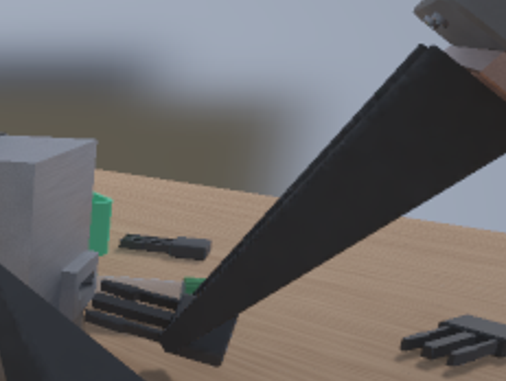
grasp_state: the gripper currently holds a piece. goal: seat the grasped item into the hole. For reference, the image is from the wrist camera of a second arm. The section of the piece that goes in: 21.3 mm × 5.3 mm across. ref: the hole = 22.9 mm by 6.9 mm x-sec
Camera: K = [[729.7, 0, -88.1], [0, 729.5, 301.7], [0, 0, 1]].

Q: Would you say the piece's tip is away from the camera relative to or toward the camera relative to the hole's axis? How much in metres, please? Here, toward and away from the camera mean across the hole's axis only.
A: Unclear from this view: somewhere between 0.0020 m toward and 0.0140 m away. A closer look or another angle would help.
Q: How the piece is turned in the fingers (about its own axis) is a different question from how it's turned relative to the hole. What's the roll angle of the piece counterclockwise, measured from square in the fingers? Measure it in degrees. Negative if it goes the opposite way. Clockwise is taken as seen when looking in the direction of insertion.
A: +27
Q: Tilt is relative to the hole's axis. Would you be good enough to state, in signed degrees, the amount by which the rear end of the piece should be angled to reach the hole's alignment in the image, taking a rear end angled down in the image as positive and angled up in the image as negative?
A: -7°
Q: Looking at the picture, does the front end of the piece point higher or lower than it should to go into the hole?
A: higher
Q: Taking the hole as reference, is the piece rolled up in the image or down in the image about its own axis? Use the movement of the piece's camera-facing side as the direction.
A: Down
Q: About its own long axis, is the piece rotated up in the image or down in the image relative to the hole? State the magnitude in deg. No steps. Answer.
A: Down, 29°
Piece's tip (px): (93, 299)
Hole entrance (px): (86, 284)
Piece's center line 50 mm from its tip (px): (230, 337)
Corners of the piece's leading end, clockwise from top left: (102, 278), (102, 287), (84, 321), (84, 312)
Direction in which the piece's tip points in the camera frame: [-0.86, -0.27, 0.44]
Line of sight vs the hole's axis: 78°
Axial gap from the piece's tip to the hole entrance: 0.0031 m
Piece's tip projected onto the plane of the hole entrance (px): (85, 298)
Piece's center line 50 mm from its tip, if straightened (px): (234, 320)
